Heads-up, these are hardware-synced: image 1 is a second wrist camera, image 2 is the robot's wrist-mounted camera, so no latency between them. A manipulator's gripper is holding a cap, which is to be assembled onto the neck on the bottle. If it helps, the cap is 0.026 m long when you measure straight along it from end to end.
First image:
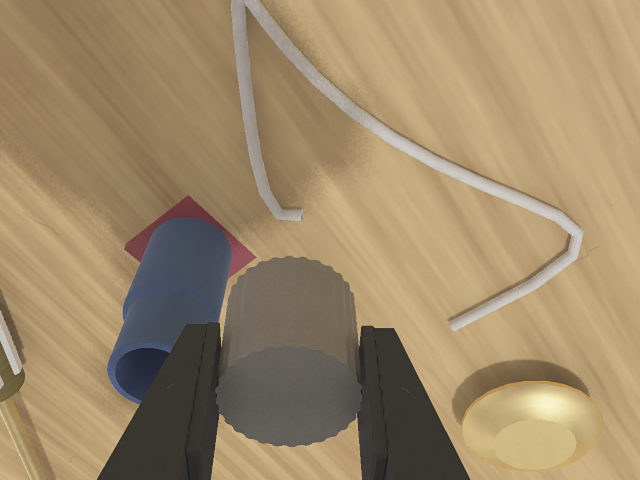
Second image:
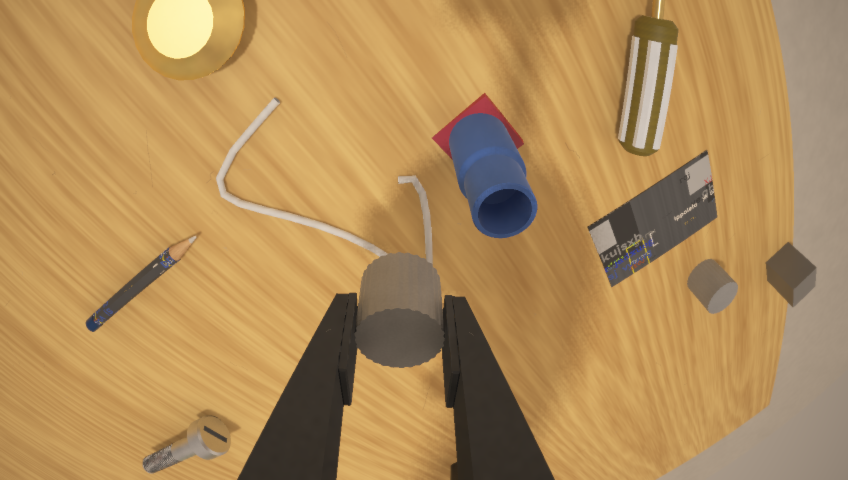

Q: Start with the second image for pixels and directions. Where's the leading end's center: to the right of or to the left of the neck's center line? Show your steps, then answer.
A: Leading end at (400, 283), neck at (505, 212)
Gap along the axis ≈ 5.3 mm
Pushed straight on, it lands at (400, 273)
Its miss has a component of 113.6 px to the left
Scale that way ≈ 2.93 px/mm
Offset = 113.6 / 2.93 = 38.8 mm
Answer: Left
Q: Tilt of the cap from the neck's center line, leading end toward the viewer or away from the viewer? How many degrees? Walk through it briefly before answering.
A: If it were straight, the cap would be seen about 44° from end-on
It's seen about 41° from end-on
Its back end leans 44 - 41 = 3° toward the viewer, so its leading end points away from the viewer
Answer: 3 deg away
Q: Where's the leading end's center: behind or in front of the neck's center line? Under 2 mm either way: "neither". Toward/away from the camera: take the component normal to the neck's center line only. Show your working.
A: The second image: leading end at (400, 283), neck at (505, 212)
The first image: leading end at (291, 306), neck at (152, 376)
Let g be the gap along the axis, d the offset away from the second image's camera, and s the offset to the right in the second image
s ≈ -38.7 mm
In the second image it looks 11.3 mm out along the axis: 0.6 g + 0.78 d + 0.18 s = 11.3
In the first image it looks -21.6 mm out along the axis: 0.71 g - 0.61 d + 0.35 s = -21.6
Solving: g = 5.3 mm, d = 19.4 mm
Answer: Behind
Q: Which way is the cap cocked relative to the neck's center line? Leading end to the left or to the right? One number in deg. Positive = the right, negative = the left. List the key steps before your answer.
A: Leading end at (400, 283)
20 mm back along its center line: (399, 325)
If it were straight, that would be at (401, 327)
The difference has a component of 1.1 px to the left
At about 3.14 px/mm, that's 1.1 / 3.14 = 0.4 mm
Its back end leans asin(0.4 / 20) = 1° that way, so its leading end points to the right
Answer: 1
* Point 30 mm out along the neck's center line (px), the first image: (121, 477)
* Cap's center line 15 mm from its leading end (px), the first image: (290, 356)
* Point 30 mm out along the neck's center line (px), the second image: (526, 274)
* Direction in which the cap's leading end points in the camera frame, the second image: [-0.02, -0.58, 0.82]
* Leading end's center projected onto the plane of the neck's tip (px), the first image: (292, 292)
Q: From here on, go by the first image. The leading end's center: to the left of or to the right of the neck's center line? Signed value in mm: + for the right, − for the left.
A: 28.0
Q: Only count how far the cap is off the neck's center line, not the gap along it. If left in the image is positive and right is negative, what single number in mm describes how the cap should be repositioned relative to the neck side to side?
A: +28.0 mm
